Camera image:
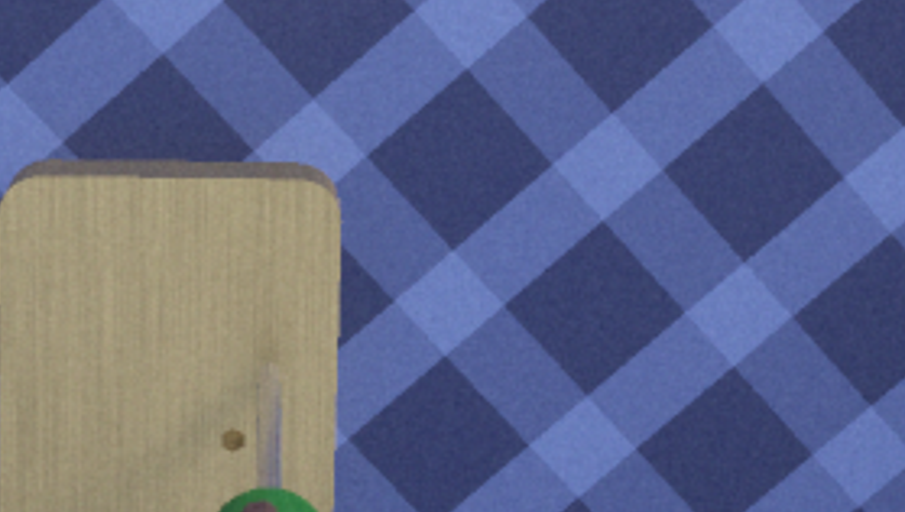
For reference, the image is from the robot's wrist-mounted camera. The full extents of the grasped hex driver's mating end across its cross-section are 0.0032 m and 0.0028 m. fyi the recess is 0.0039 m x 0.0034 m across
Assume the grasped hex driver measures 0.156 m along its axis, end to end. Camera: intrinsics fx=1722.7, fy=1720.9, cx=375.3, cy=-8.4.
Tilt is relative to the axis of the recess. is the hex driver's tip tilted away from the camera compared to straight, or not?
yes
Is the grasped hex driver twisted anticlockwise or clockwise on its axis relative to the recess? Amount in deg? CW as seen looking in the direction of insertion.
Hard to tell from this view: somewhere between 28.0° clockwise and 10.0° anticlockwise. I'd look again from closer, or from another side.
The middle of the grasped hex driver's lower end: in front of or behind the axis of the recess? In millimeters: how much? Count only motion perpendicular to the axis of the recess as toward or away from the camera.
in front, 11.7 mm
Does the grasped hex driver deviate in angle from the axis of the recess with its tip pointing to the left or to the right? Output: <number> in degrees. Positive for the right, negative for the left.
0.6
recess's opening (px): (233, 440)
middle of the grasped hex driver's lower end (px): (269, 372)
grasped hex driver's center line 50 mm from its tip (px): (268, 458)
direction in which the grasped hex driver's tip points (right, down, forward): [-0.06, 0.02, 1.00]
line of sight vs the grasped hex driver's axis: 11.5°
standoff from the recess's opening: 2.4 mm
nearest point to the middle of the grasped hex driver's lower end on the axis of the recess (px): (232, 447)
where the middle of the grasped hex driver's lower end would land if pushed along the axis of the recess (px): (269, 366)
